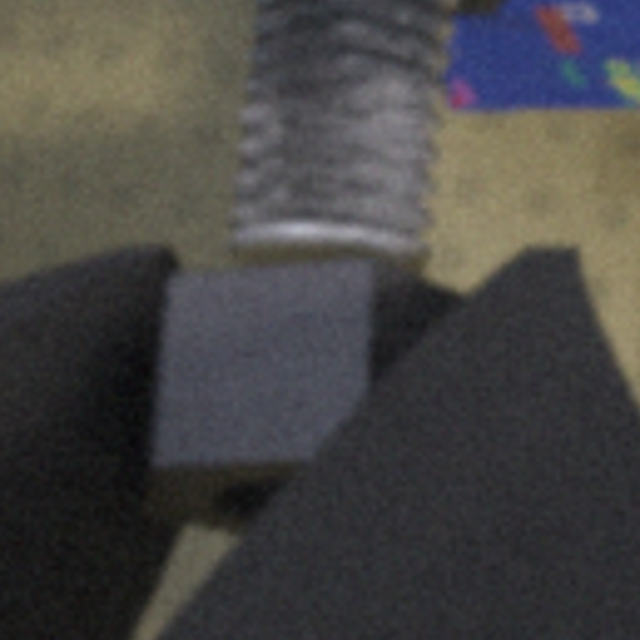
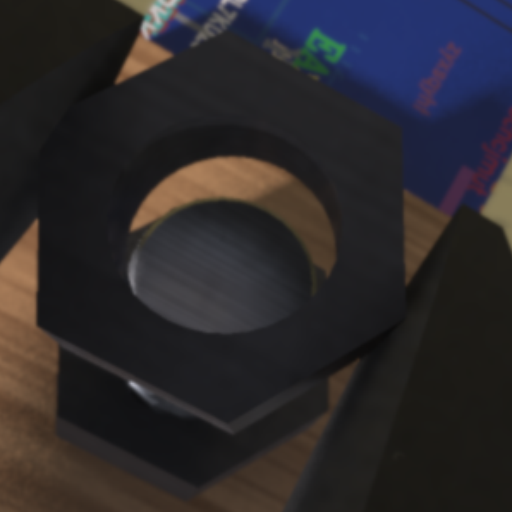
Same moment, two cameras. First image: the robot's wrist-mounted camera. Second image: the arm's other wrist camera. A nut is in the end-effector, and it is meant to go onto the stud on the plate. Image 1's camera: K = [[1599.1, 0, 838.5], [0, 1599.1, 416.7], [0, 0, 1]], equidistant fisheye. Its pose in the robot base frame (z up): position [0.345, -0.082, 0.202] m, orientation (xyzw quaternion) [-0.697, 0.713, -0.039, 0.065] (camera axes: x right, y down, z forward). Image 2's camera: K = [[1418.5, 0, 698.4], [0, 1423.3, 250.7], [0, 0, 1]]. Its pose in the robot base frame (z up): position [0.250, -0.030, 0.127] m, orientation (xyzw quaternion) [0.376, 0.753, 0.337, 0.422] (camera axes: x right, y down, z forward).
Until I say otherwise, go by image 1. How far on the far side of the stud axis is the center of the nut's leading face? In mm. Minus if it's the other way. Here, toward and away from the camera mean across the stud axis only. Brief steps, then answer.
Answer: Image 1: leading end at (332, 327), stud at (326, 264)
Image 2: leading end at (233, 254), stud at (225, 281)
Let g be the gap along the axis, d the offset away from image 1's camera, and s the offset to the right in image 1
s ≈ 0.9 mm
In image 1 it looks 4.6 mm out along the axis: 0.98 g + 0.22 d = 4.6
In image 2 it looks 2.3 mm out along the axis: 0.26 g + 0.86 d + 0.45 s = 2.3
Solving: g = 4.5 mm, d = 0.8 mm
Answer: 0.8
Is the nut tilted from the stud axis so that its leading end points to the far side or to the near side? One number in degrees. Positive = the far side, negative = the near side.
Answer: 9
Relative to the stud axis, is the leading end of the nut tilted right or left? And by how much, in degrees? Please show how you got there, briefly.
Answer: Leading end at (332, 327)
10 mm back along its center line: (325, 458)
If it were straight, that would be at (321, 462)
The difference has a component of 3.4 px right
At about 13.61 px/mm, that's 3.4 / 13.61 = 0.2 mm
Its tail end leans asin(0.2 / 10) = 1° that way, so its leading end points left
Answer: 1° left
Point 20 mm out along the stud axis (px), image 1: (304, 536)
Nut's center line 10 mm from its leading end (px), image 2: (229, 231)
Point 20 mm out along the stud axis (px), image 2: (256, 216)
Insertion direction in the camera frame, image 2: [-0.41, 0.26, 0.88]
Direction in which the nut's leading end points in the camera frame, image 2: [-0.28, 0.18, 0.94]
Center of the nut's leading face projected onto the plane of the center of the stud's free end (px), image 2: (227, 267)
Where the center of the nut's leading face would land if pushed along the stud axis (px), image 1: (337, 268)
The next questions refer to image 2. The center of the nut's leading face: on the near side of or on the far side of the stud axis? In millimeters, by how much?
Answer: 1.2 mm to the far side
